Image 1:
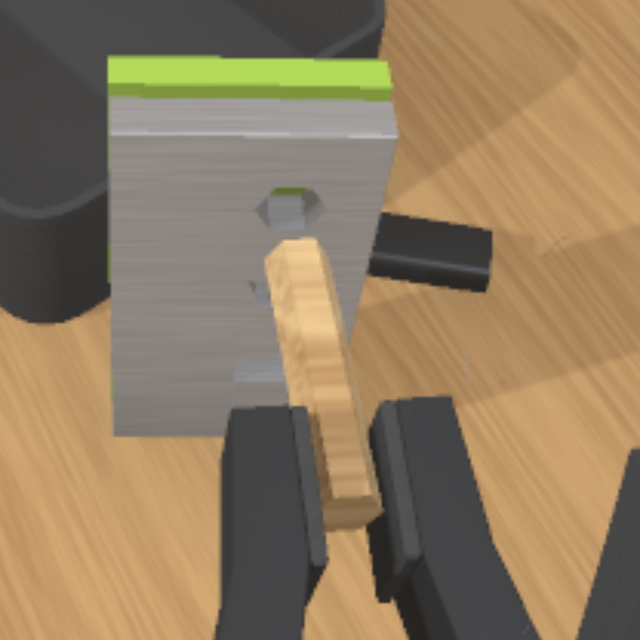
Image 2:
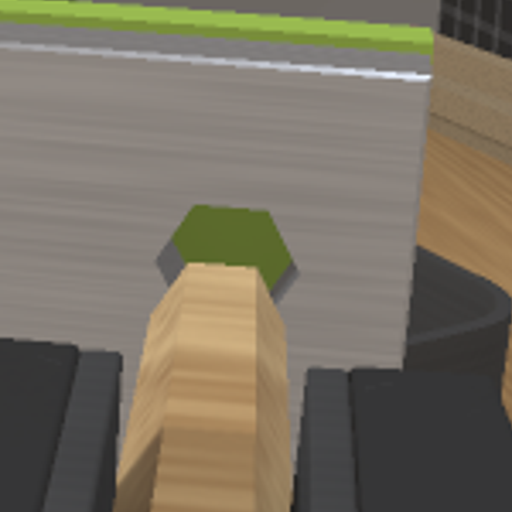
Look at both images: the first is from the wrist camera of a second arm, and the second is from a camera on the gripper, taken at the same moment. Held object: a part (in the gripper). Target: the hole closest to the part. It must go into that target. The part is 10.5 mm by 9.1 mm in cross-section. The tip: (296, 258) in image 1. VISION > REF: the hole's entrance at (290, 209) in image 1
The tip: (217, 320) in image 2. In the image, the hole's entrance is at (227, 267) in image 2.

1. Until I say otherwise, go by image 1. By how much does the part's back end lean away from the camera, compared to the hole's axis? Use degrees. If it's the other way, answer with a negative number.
-3

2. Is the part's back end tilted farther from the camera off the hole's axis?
no
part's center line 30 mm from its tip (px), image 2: (205, 478)
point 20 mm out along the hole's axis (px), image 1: (299, 308)
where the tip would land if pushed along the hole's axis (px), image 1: (291, 212)

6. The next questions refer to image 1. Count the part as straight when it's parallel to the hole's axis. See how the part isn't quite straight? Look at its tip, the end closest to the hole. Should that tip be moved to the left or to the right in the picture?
Right
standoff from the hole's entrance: 9.6 mm
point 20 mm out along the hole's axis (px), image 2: (199, 364)
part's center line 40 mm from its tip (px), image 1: (338, 468)
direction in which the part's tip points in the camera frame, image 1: [-0.04, -0.73, 0.68]
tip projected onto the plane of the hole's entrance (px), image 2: (230, 277)

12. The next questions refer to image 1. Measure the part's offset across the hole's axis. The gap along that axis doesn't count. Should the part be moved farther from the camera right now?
No
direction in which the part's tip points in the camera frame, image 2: [0.09, -0.22, 0.97]

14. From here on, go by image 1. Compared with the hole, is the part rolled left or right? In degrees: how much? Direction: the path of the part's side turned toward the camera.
right, 1°
